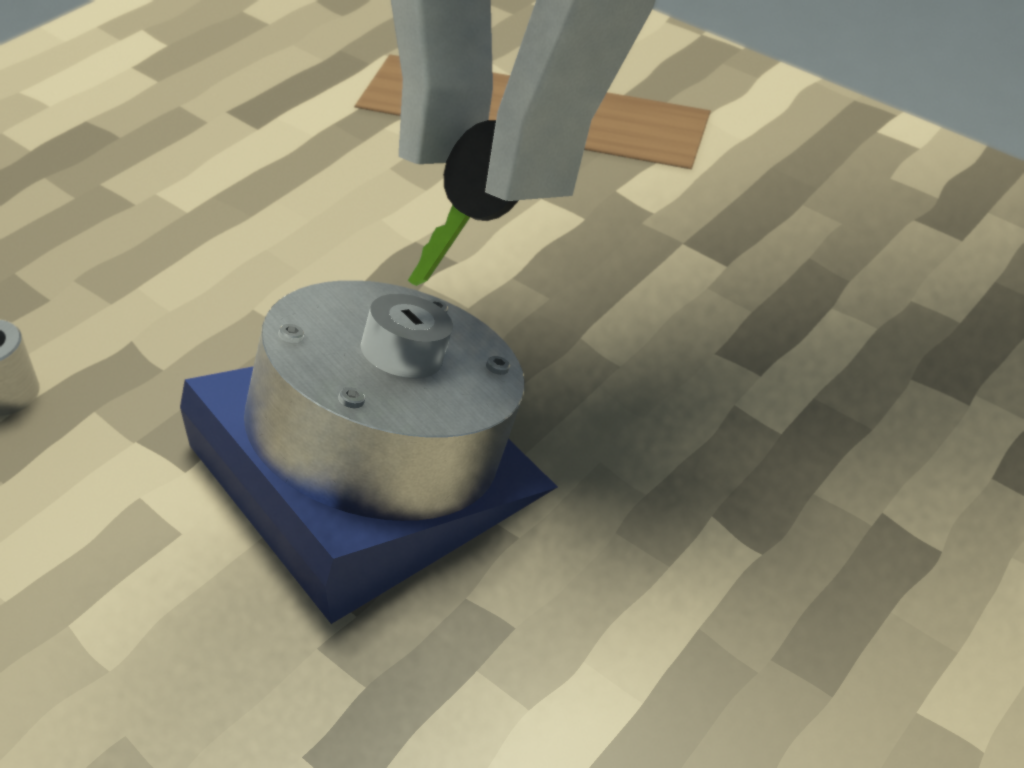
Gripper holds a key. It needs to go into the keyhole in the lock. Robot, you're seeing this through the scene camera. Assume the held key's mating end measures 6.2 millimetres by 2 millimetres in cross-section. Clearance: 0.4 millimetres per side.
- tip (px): (412, 283)
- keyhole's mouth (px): (412, 317)
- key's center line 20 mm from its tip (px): (454, 219)
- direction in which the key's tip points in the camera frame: [-0.56, 0.80, 0.22]
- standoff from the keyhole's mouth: 0.9 cm
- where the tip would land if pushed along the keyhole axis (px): (404, 311)
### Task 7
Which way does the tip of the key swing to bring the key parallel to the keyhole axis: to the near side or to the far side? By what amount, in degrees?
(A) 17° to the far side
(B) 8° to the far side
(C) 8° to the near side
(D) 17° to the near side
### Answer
A
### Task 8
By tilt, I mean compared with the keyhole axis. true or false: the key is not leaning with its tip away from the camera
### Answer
true
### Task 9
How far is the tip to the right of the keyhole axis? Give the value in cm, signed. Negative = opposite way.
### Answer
-0.2
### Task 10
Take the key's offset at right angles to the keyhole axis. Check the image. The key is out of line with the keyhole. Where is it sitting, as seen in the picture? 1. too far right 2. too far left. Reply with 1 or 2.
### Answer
2
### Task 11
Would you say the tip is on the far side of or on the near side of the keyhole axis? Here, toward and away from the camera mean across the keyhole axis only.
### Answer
far side
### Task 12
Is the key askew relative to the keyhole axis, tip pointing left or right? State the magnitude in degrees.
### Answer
18° left
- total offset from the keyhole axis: 0.3 cm
